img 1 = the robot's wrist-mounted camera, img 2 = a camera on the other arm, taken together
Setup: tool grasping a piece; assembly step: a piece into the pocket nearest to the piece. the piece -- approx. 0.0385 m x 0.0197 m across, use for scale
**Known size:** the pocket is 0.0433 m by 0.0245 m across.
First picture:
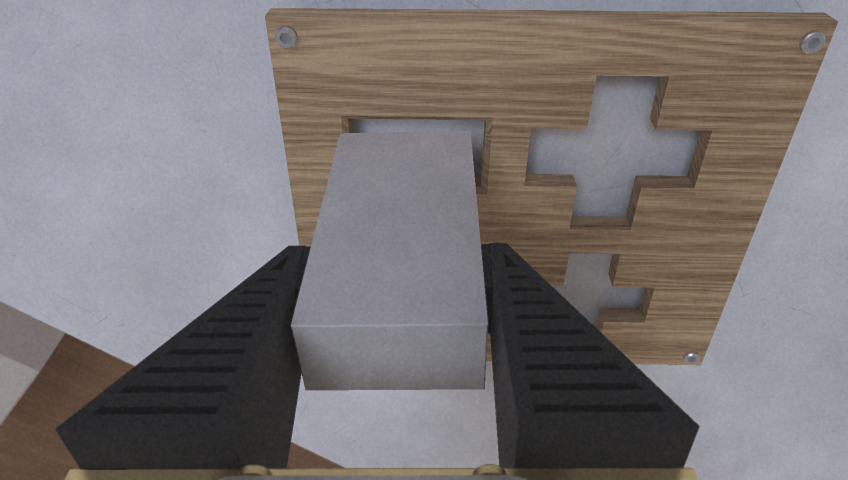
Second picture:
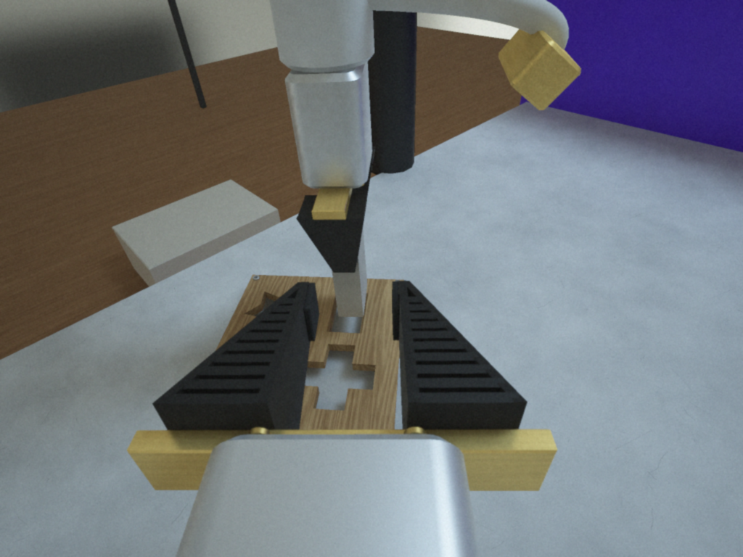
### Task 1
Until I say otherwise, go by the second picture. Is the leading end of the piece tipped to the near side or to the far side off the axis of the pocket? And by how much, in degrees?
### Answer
far side, 0.3 degrees

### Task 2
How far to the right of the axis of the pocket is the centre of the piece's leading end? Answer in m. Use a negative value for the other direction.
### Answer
0.0053

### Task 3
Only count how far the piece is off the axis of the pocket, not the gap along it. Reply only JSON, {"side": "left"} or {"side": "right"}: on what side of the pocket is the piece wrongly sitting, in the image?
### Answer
{"side": "right"}

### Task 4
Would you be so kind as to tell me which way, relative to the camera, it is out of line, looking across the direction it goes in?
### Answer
Away from the camera

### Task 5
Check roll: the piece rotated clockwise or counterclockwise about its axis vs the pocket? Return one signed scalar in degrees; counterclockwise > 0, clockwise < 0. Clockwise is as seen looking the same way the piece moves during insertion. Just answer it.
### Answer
1.8
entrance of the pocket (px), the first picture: [417, 156]
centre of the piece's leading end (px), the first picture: [406, 160]
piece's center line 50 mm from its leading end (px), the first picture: [398, 266]
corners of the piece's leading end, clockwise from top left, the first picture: [340, 132], [470, 130], [469, 187], [347, 188]
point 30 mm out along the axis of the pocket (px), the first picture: [413, 209]
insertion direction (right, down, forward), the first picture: [0.02, -0.61, 0.79]
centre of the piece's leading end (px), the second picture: [353, 299]
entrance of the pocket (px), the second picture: [348, 311]
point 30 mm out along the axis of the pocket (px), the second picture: [345, 284]
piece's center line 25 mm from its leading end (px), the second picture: [351, 277]
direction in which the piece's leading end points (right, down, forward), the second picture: [0.05, 0.75, 0.66]
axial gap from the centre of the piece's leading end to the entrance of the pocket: 0.0109 m
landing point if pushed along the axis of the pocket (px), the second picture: [354, 309]
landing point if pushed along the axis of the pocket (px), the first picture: [408, 143]
